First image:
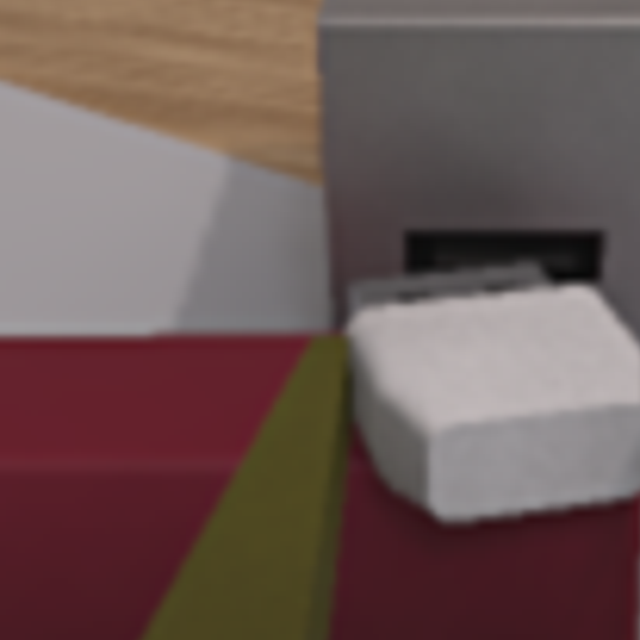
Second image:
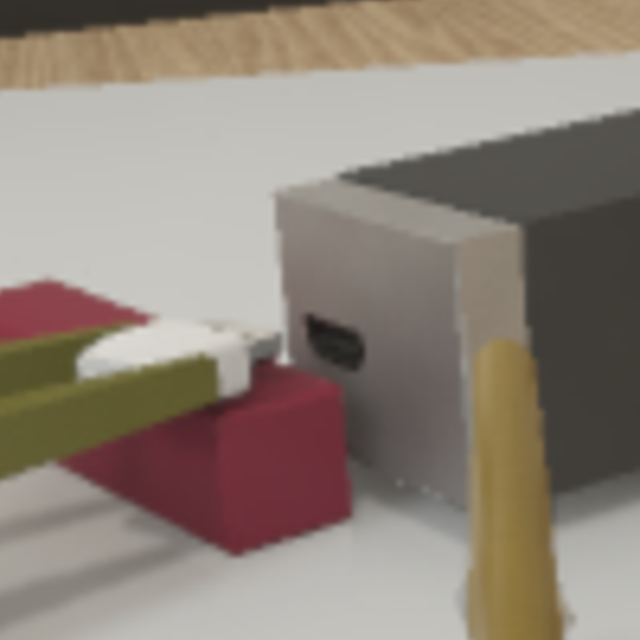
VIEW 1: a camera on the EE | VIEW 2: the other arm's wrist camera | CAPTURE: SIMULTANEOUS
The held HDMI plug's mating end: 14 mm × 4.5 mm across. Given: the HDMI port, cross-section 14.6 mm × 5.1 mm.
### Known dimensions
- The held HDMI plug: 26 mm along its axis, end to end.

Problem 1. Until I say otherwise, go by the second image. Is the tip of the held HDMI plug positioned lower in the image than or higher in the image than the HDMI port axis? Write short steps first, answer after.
Tip at (252, 339), HDMI port at (334, 343)
Gap along the axis ≈ 10.8 mm
Pushed straight in, it lands at (316, 323)
Its miss has a component of 24.1 px up in the image
Scale that way ≈ 6.92 px/mm
Offset = 24.1 / 6.92 = 3.5 mm
Answer: Higher

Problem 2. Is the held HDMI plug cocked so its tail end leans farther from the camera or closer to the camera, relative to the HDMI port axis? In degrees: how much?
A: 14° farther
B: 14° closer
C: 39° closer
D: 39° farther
B

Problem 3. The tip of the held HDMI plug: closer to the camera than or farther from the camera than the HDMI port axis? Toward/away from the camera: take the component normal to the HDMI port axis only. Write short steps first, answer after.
The second image: tip at (252, 339), HDMI port at (334, 343)
The first image: tip at (443, 299), HDMI port at (504, 267)
Let g be the gap along the axis, d the offset away from the second image's camera, and s the offset downward in the second image
s ≈ -3.5 mm
In the second image it looks 11.2 mm out along the axis: 0.88 g + 0.48 d = 11.2
In the first image it looks -4.6 mm across the axis (right is positive): -0.96 d + 0.28 s = -4.6
Solving: g = 10.7 mm, d = 3.8 mm
Answer: Farther

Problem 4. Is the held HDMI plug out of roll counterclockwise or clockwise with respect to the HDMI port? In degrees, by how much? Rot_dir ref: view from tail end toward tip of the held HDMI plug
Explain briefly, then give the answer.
Across its tip, its midline runs from (251, 324) to (253, 354)
Matched to the HDMI port, that would run from (251, 324) to (253, 354)
So it's rolled about 0°
Answer: 0°

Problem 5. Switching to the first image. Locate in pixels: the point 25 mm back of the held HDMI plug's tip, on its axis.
(538, 453)

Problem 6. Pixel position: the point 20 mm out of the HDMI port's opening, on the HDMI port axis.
(507, 383)

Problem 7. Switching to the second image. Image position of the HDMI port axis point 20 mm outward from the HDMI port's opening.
(213, 375)

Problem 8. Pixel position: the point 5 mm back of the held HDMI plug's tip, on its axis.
(227, 347)

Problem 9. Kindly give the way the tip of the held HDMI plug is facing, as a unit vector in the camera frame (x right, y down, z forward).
[0.68, -0.24, 0.70]

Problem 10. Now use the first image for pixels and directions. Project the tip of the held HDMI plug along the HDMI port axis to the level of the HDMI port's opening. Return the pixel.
(445, 242)

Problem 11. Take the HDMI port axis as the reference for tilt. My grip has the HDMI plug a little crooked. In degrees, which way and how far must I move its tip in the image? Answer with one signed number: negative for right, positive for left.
-15°

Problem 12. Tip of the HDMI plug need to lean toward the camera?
Yes
